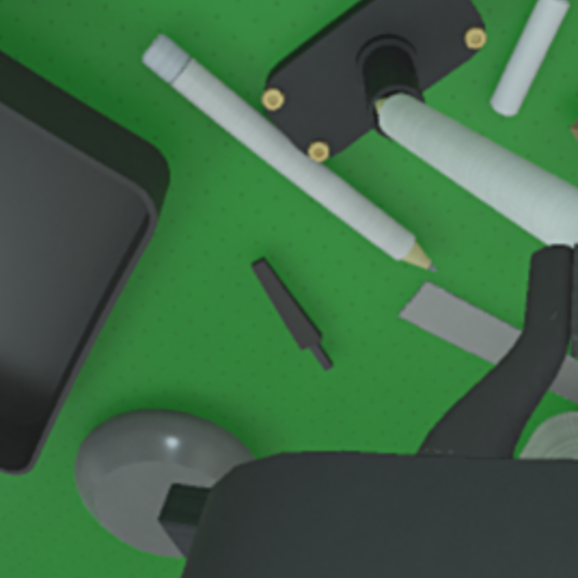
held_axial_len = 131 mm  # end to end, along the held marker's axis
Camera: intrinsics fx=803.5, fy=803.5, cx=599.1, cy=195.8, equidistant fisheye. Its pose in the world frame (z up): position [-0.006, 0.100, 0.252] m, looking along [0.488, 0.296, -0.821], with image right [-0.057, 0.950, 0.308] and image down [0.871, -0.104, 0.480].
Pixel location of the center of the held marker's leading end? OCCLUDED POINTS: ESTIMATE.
x=376, y=101
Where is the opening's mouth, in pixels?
x=397, y=113
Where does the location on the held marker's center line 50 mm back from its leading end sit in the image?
x=460, y=153
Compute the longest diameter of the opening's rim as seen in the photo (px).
42 px
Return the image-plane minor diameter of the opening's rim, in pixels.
39 px
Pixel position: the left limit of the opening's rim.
x=376, y=117
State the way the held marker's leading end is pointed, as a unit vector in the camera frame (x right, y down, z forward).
[-0.59, -0.32, 0.74]
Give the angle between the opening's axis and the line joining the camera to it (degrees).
23.5°
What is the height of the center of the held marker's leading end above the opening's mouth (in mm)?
2.5 mm
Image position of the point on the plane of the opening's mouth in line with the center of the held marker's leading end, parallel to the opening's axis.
x=376, y=98
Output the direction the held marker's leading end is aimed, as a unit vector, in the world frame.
[0.12, -0.31, -0.95]
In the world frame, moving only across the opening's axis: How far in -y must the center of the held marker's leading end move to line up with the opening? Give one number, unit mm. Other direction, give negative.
-5.6
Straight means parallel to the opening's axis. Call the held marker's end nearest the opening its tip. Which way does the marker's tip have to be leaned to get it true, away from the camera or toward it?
Toward
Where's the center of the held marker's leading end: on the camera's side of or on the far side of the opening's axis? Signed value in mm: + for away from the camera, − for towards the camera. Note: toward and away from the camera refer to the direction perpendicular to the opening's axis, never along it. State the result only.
-5.6
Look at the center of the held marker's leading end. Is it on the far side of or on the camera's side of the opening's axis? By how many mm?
Camera's side, 5.6 mm
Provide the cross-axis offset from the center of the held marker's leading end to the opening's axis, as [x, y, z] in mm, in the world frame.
[5.0, 5.6, 0.0]
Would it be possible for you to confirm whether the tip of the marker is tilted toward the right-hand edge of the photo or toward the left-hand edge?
It is tilted toward the left-hand edge.
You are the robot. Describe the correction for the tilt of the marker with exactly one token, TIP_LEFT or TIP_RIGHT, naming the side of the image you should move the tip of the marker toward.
TIP_RIGHT
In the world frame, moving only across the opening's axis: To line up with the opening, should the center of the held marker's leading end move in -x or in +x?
+x
